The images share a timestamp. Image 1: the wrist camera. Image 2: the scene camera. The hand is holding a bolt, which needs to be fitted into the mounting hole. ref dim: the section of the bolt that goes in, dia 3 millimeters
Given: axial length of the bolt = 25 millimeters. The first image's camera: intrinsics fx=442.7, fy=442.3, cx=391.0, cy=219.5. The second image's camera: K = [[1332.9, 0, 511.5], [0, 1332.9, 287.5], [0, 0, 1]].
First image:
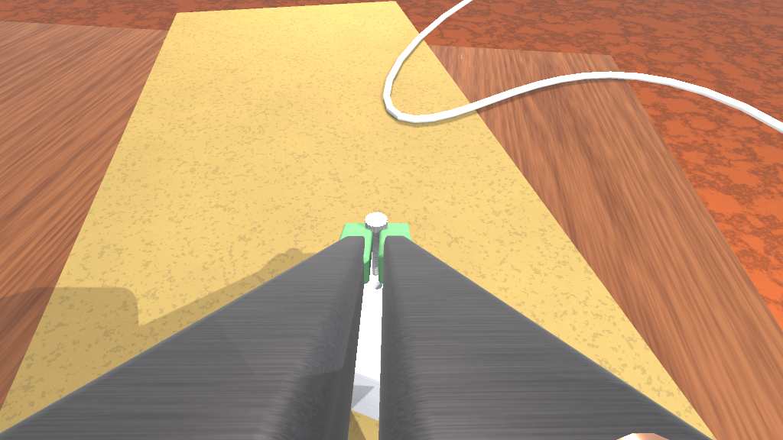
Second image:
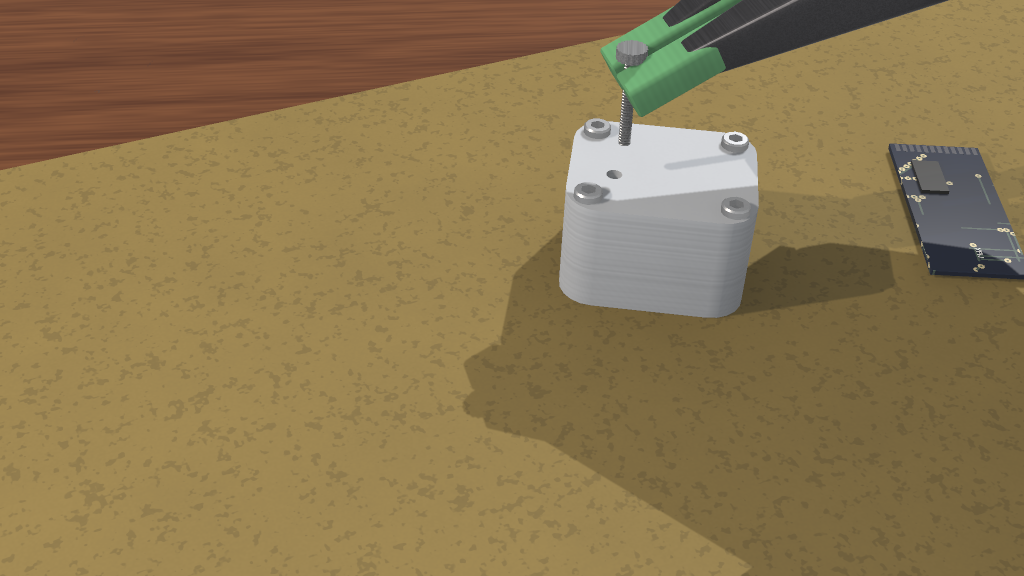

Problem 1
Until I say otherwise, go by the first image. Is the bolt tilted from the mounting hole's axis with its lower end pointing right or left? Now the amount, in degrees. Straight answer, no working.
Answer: Left, 1°

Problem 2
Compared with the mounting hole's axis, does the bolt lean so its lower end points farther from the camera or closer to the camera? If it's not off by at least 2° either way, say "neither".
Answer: neither

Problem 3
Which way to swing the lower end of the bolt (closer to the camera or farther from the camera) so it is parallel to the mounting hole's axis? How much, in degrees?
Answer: Farther, 1°

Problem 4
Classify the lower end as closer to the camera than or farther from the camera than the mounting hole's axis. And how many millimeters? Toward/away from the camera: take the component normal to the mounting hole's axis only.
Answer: Closer, 1.7 mm

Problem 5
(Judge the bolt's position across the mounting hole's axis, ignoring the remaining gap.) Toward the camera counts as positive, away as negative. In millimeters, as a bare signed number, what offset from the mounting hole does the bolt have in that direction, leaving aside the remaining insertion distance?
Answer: 1.7
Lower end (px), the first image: [376, 273]
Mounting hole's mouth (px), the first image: [377, 285]
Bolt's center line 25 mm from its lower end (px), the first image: [376, 220]
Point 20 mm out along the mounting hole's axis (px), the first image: [376, 247]
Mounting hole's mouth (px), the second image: [614, 174]
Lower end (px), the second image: [624, 143]
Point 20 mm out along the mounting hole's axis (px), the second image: [621, 102]
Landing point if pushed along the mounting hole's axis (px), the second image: [621, 173]
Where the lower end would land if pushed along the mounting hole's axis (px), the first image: [376, 288]
